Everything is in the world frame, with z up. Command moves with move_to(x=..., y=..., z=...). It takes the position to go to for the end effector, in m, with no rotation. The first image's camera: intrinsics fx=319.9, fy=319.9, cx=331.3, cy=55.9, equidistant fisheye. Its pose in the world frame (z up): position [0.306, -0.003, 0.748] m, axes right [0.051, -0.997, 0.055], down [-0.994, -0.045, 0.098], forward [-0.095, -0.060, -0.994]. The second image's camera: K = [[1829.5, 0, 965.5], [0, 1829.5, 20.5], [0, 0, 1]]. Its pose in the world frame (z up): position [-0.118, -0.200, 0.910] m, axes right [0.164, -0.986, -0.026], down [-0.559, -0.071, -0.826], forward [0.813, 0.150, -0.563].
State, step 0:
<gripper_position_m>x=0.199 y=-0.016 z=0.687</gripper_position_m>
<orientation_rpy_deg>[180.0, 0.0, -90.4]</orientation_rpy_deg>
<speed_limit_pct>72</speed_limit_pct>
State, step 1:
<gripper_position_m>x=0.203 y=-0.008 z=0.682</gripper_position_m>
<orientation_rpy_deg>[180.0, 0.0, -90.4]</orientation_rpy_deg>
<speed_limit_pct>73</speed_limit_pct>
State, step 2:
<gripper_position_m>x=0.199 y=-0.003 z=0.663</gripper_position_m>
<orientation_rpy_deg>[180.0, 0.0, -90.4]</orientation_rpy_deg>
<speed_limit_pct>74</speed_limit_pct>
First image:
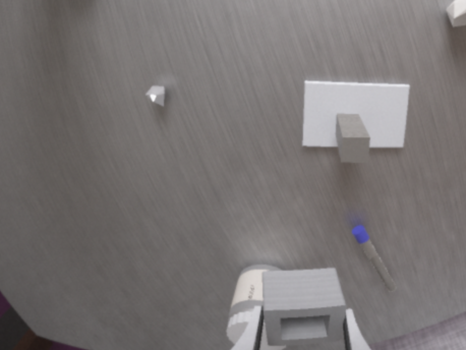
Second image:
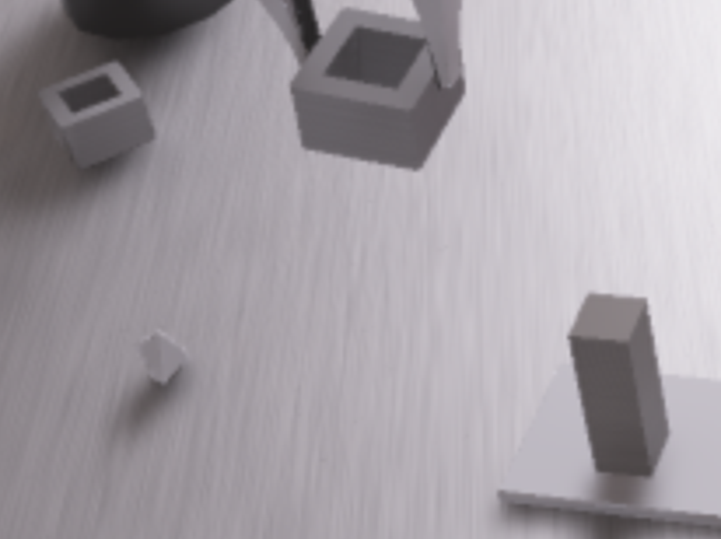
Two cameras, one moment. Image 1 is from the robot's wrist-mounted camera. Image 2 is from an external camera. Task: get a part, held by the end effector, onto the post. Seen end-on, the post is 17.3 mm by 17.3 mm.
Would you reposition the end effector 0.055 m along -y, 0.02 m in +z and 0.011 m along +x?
move_to(x=0.210, y=-0.058, z=0.683)
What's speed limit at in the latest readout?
74%
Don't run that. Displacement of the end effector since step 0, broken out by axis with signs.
x=0.000 y=0.013 z=-0.024
